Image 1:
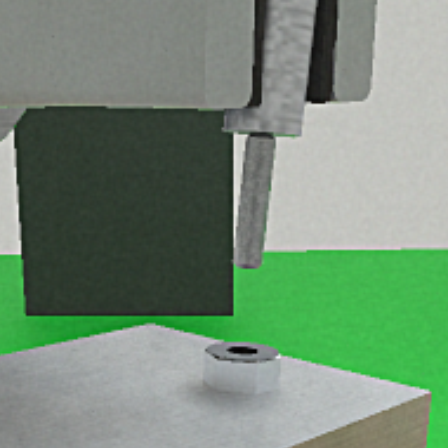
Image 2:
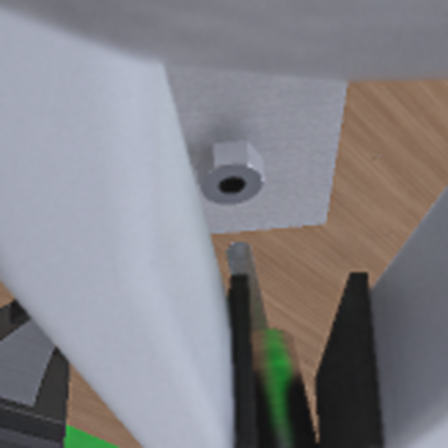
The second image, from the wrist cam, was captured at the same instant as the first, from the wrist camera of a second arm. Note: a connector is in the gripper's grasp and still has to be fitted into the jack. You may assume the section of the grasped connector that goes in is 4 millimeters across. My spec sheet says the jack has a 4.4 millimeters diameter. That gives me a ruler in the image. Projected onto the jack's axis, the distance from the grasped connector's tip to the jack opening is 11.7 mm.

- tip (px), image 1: x=246, y=267
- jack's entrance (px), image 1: x=242, y=350
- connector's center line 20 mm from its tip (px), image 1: x=263, y=118
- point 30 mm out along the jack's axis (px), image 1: x=255, y=130
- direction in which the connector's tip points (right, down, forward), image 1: [-0.08, 0.98, 0.16]
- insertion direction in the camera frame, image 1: [-0.01, 0.97, 0.23]
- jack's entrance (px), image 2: x=231, y=185
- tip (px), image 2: x=237, y=246
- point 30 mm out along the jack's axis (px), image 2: x=247, y=351
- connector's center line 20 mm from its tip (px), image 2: x=262, y=358
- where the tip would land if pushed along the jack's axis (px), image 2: x=232, y=184
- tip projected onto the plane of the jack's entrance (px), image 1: x=242, y=350

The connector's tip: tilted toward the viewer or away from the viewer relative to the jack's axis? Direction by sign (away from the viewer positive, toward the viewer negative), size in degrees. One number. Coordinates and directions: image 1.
-5

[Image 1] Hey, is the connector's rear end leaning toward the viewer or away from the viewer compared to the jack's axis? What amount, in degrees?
5° away

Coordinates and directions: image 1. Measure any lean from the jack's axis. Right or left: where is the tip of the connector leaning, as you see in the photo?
left
